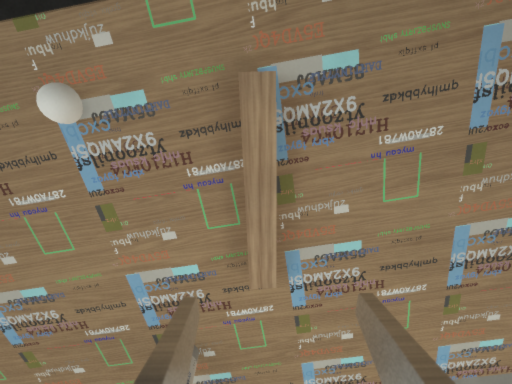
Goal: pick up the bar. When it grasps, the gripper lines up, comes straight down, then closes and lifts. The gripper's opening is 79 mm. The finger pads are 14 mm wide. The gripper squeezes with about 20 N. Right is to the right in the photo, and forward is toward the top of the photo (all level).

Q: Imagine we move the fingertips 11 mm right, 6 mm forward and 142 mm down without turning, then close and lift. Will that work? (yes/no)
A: yes
